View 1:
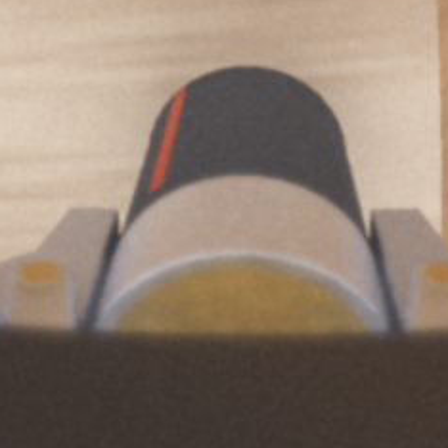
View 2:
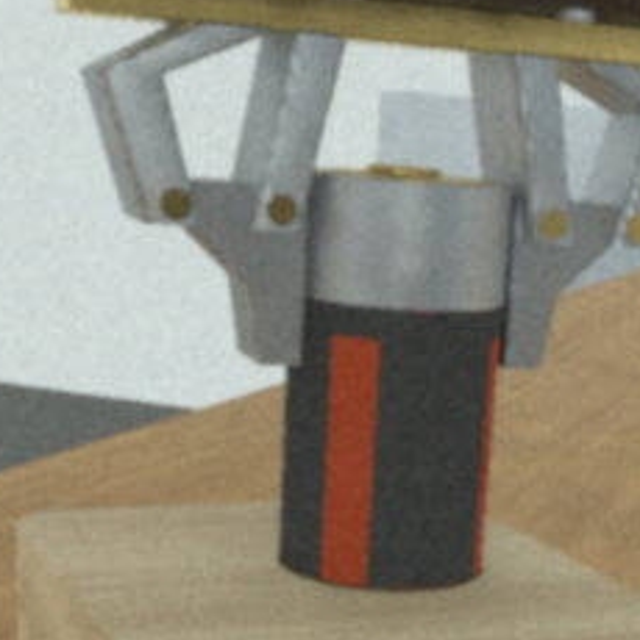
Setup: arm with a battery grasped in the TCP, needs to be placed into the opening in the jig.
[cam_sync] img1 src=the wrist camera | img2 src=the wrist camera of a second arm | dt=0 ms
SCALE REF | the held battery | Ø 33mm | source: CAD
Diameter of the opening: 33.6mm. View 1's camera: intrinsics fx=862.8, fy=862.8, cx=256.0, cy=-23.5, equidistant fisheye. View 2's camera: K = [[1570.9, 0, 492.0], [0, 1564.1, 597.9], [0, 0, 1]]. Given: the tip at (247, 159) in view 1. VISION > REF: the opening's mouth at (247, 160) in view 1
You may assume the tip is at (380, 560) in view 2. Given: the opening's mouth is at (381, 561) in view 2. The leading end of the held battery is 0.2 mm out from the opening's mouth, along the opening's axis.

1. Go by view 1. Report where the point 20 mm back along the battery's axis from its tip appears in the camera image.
(245, 213)
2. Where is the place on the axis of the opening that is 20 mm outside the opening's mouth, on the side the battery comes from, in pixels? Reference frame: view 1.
(245, 214)
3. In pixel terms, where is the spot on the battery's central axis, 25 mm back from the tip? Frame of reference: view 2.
(389, 409)
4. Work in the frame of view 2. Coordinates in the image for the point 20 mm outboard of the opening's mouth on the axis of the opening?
(388, 441)
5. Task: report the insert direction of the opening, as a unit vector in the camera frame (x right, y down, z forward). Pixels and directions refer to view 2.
[-0.08, 0.95, 0.29]
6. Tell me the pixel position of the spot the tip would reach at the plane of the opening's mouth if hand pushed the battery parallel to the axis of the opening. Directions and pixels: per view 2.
(380, 561)
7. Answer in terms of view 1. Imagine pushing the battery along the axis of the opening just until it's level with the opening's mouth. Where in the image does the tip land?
(247, 159)
